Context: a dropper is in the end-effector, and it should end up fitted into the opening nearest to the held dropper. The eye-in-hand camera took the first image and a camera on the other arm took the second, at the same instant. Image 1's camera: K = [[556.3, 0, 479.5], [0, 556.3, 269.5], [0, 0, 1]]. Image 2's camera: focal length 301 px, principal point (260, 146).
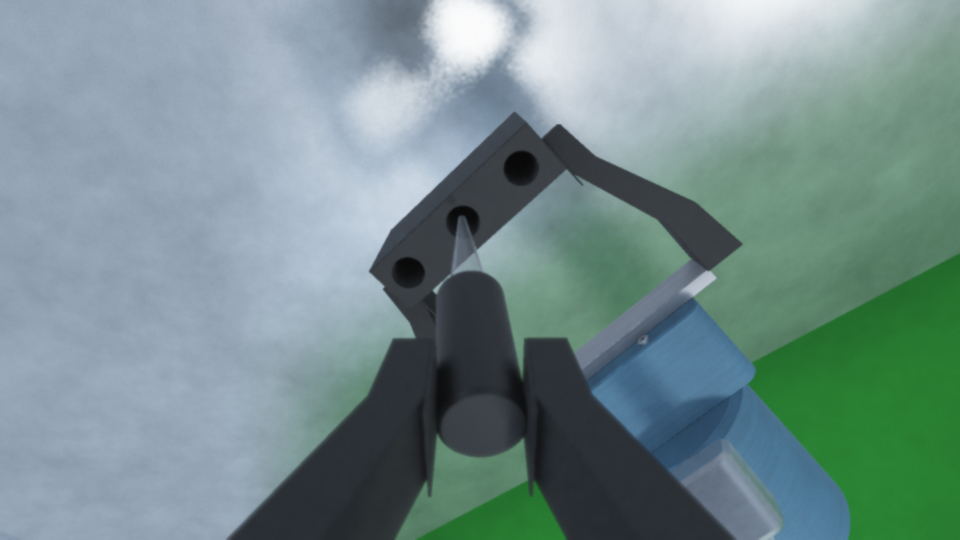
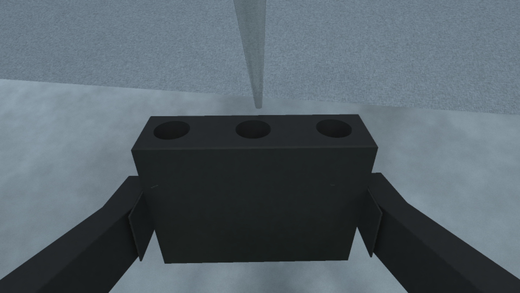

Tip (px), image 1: (462, 218)
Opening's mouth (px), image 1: (463, 222)
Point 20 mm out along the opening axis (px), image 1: (461, 237)
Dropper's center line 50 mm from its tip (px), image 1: (469, 292)
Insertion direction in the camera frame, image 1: [-0.01, -0.33, 0.94]
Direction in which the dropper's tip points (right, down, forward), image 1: [-0.07, -0.48, 0.88]
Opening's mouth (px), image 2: (253, 128)
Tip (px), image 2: (258, 106)
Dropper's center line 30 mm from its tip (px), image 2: (251, 17)
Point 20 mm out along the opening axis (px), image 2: (252, 73)
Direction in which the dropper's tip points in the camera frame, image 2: [0.07, 0.72, 0.69]
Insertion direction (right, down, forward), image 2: [0.00, 0.82, 0.57]
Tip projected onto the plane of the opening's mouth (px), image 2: (258, 125)
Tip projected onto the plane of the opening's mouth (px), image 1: (462, 213)
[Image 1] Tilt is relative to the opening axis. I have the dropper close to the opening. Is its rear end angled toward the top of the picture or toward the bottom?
Bottom
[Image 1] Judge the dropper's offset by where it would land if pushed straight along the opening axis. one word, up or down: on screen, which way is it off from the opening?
up
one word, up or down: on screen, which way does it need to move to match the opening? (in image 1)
down
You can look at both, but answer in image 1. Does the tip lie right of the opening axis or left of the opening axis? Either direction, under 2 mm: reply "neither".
neither
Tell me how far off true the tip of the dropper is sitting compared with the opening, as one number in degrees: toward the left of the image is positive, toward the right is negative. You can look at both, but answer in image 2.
-4°
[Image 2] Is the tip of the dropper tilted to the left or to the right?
The tip is tilted to the right.
